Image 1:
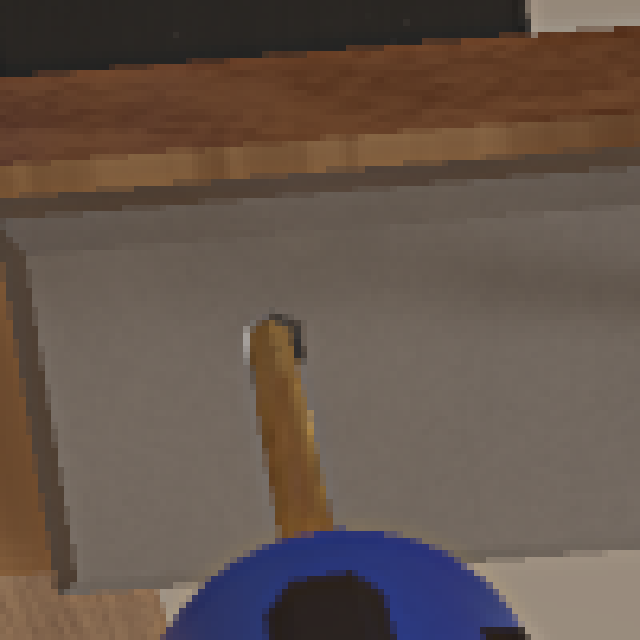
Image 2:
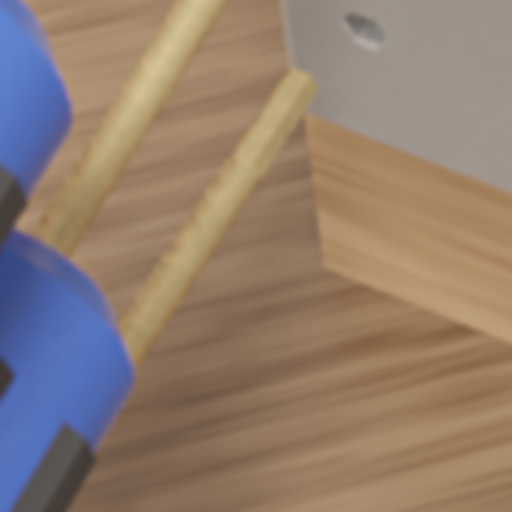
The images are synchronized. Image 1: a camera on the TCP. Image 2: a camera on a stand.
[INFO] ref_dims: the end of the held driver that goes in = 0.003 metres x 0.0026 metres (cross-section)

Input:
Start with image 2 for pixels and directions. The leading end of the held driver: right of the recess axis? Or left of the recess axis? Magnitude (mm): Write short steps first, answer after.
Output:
Tip at (303, 80), recess at (364, 31)
Gap along the axis ≈ 6.1 mm
Pushed straight in, it lands at (338, 21)
Its miss has a component of 28.1 px left
Scale that way ≈ 12.66 px/mm
Offset = 28.1 / 12.66 = 2.2 mm
Answer: left, 2.2 mm

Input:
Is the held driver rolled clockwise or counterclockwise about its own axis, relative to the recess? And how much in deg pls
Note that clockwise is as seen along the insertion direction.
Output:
Hard to tell from this view: probably between 28 degrees clockwise and 5 degrees counterclockwise. A closer look or another angle would help.

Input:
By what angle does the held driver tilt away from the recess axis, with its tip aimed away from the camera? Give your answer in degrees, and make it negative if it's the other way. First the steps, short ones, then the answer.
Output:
Tip at (303, 80)
20 mm back along its center line: (180, 265)
If it were straight, that would be at (184, 278)
The difference has a component of 7.9 px toward the camera
At about 5.57 px/mm, that's 7.9 / 5.57 = 1.4 mm
Its tail end leans asin(1.4 / 20) = 4° that way, so its tip points away from the camera
Answer: 4

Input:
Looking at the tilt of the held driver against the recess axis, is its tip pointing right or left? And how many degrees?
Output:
right, 2 degrees
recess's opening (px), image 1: (274, 344)
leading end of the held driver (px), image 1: (269, 342)
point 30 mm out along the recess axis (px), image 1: (270, 535)
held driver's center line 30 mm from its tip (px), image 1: (306, 532)
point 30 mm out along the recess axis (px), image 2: (188, 328)
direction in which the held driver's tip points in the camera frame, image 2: [0.44, -0.76, 0.47]
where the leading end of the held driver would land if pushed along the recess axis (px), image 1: (270, 308)
